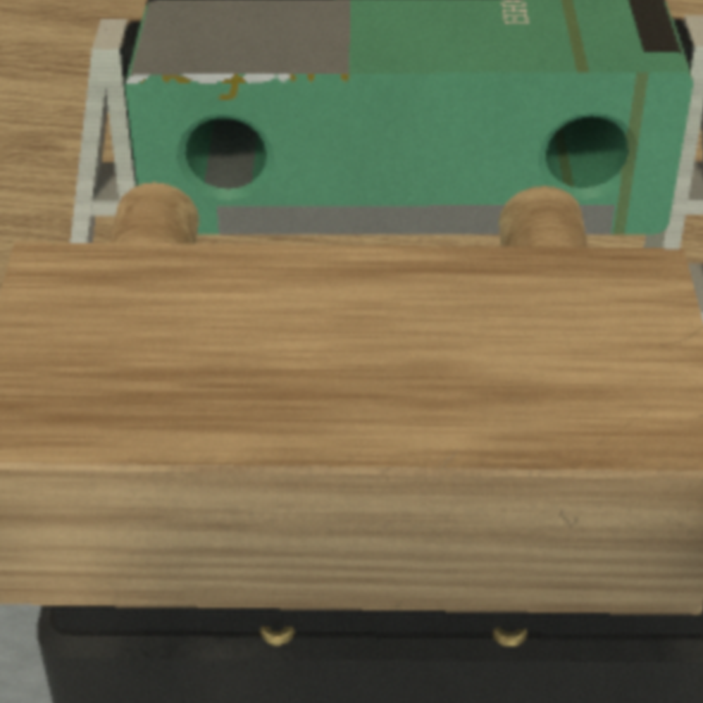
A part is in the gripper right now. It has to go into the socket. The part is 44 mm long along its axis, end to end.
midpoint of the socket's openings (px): (405, 157)
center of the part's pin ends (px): (348, 216)
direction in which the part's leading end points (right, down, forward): [0.02, -0.70, 0.71]
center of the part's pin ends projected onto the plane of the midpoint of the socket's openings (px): (349, 159)

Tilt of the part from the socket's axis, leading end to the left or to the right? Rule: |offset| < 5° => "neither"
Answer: neither

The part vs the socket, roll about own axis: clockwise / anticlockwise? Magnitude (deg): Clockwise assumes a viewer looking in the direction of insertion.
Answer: clockwise, 1°

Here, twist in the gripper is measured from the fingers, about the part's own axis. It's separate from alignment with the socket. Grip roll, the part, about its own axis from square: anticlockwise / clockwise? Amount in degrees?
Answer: 0°

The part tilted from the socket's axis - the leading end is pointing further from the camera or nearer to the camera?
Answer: nearer
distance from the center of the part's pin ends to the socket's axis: 5.9 mm
